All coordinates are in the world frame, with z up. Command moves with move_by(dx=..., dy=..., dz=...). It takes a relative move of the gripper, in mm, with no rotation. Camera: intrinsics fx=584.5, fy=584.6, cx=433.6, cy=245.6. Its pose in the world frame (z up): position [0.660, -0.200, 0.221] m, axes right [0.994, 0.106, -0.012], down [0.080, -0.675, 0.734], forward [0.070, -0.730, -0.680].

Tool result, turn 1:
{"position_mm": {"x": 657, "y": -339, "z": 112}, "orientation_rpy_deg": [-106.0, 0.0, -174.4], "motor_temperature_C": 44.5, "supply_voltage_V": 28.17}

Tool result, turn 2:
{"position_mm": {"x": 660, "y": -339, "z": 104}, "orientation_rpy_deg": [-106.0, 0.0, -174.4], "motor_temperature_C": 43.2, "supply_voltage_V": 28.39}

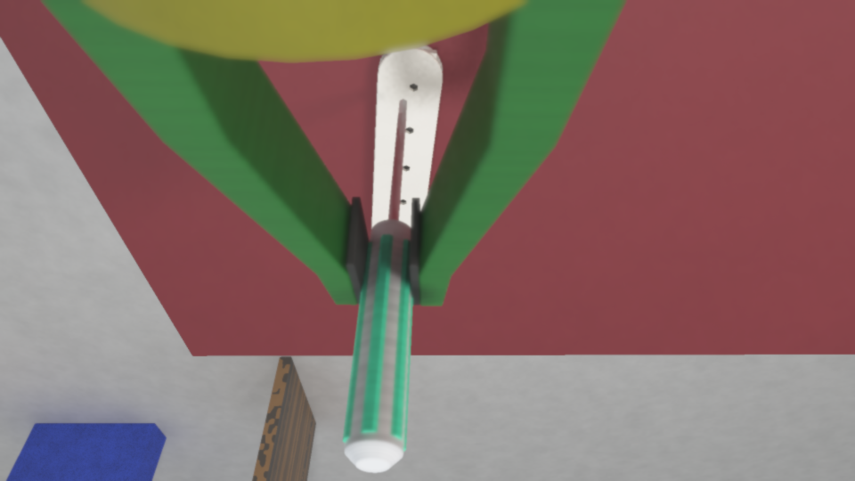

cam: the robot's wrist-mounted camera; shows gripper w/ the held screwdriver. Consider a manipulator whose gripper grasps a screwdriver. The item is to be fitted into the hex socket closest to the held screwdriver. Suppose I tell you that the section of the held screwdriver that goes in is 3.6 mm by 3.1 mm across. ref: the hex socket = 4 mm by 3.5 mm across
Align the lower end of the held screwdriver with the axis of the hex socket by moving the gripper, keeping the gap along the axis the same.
move_by(dx=4, dy=0, dz=0)
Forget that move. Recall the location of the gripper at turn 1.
{"x": 657, "y": -339, "z": 112}
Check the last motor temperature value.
43.2 C
